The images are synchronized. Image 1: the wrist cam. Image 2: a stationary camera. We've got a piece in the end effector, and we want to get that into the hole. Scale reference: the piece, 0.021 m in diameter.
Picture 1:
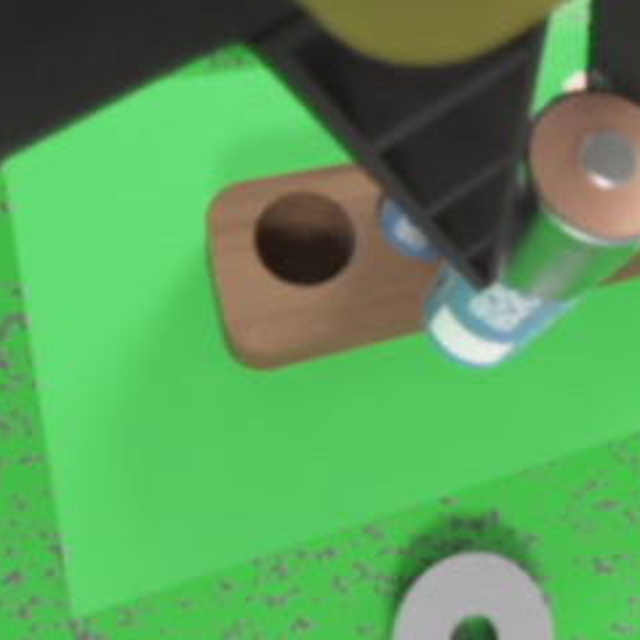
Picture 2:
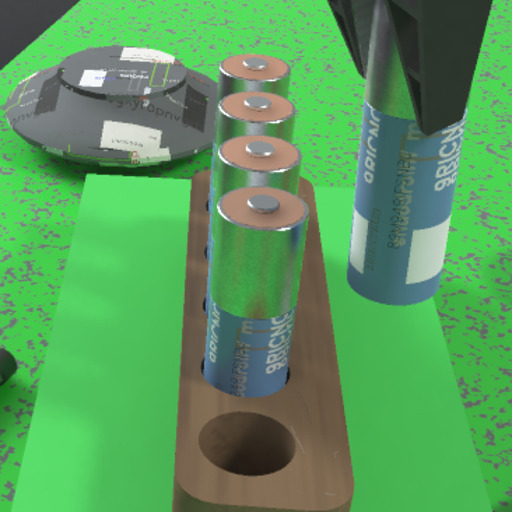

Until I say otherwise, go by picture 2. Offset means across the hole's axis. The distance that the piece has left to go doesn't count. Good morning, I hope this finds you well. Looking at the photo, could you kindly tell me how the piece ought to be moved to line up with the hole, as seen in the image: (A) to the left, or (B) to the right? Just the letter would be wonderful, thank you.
A
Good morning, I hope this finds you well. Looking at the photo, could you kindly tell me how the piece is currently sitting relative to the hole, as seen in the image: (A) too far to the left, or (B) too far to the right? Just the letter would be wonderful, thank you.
B
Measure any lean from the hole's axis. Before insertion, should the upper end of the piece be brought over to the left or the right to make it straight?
right
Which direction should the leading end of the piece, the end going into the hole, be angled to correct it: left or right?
left
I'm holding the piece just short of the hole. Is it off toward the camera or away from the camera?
It's off away from the camera.
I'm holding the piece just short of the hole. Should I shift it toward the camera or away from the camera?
I should shift it toward the camera.
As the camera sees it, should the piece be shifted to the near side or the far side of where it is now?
the near side
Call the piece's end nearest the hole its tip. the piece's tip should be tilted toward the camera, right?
yes
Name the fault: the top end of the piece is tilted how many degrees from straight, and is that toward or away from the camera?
2.1 degrees toward the camera
